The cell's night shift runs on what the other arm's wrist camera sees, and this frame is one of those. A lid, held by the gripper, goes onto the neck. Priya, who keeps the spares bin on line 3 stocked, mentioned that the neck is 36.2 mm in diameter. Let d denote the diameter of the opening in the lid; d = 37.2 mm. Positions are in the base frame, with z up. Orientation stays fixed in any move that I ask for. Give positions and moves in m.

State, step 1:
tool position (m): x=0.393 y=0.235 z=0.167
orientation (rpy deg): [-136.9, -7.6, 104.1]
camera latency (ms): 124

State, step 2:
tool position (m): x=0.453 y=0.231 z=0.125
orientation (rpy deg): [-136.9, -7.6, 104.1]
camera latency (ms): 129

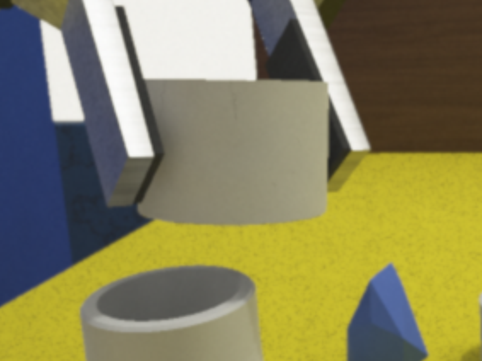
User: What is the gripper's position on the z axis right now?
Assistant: 0.125
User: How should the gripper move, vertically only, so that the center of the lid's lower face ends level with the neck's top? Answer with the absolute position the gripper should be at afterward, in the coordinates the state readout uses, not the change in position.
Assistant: x=0.453 y=0.231 z=0.111
